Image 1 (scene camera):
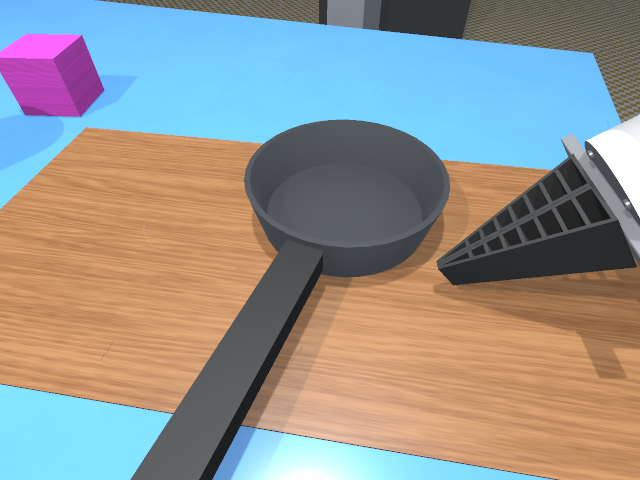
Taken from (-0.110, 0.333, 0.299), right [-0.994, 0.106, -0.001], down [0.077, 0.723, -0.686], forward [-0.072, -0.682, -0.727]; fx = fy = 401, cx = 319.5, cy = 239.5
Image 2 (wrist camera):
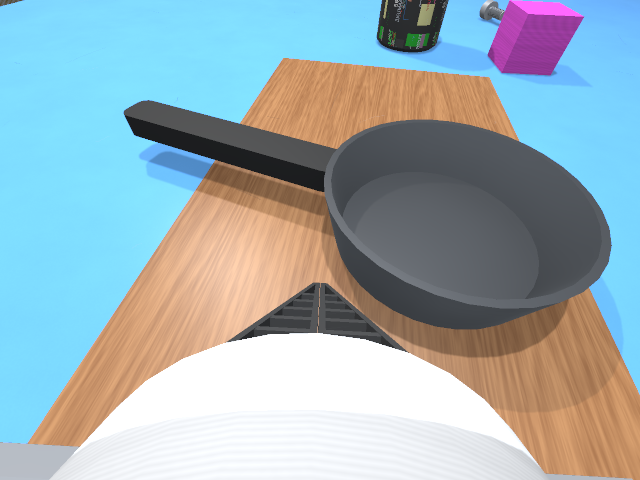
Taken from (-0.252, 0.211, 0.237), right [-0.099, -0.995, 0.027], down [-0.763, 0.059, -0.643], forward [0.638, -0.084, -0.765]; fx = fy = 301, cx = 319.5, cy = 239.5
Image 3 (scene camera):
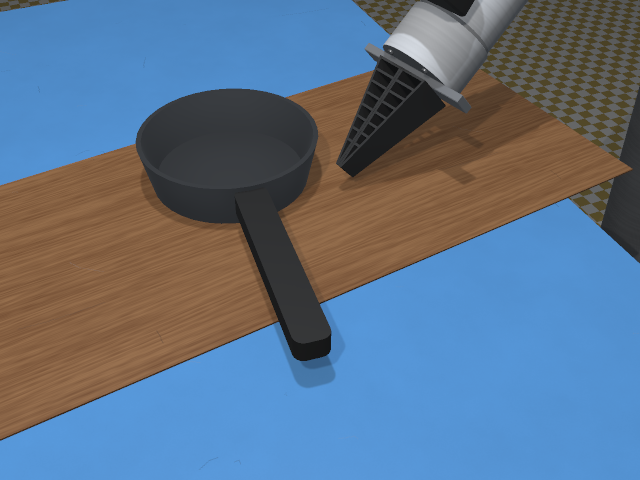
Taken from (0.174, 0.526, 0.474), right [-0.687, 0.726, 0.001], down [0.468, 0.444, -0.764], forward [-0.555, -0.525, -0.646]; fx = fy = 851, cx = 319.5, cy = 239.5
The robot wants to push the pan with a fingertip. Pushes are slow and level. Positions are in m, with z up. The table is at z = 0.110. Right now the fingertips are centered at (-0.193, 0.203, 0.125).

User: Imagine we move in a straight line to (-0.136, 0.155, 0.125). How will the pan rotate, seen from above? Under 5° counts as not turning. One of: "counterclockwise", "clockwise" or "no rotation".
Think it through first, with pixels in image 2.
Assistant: The push goes from (319, 303) to (396, 203).
In image 2, it goes mostly up.
The center of mass is at (415, 212). Projected to the push's height, it's at (416, 208).
The push's line passes left of the center of mass.
Pushing up, left of the center of mass, turns it clockwise.
Answer: clockwise
